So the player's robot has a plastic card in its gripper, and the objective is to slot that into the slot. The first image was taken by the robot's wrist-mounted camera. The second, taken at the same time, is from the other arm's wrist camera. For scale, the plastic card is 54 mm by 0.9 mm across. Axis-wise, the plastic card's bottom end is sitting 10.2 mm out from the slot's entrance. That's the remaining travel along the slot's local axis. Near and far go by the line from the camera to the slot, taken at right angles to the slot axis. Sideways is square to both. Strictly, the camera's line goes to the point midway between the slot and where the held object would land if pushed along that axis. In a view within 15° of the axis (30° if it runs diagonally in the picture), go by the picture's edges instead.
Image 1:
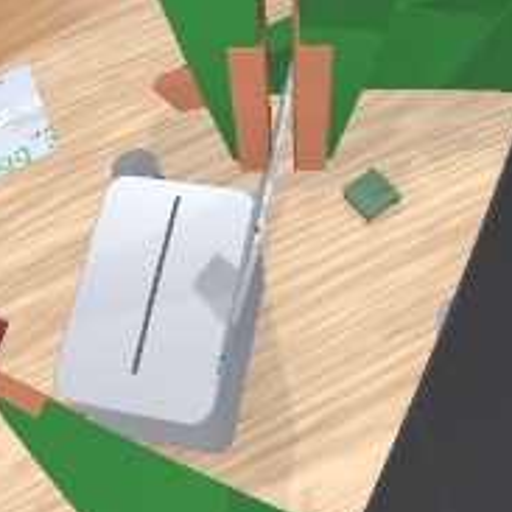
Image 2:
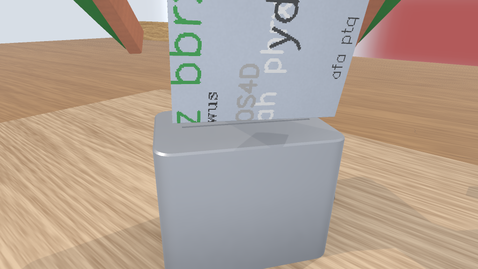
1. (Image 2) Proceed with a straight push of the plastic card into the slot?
No. Swing the plastic card's top 4 deg to the left and 9 deg away from the viewer, pivoting on its lower end. Shift the plastic card 3.4 mm to the left and 24.3 mm away from the viewer. Then guide it straight in.
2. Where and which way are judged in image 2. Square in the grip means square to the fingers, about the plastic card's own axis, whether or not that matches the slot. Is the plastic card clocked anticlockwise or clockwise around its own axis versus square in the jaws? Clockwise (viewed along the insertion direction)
Clockwise
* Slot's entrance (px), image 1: [156, 280]
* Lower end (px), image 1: [235, 293]
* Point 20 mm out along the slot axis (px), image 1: [142, 251]
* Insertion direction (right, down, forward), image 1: [0.03, 0.25, 0.97]
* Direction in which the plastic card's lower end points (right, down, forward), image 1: [-0.15, 0.24, 0.96]
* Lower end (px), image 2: [258, 119]
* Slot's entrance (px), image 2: [249, 122]
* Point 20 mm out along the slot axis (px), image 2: [251, 74]
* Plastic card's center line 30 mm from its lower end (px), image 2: [272, 20]
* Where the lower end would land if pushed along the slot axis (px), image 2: [257, 148]
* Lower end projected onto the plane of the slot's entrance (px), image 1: [238, 307]
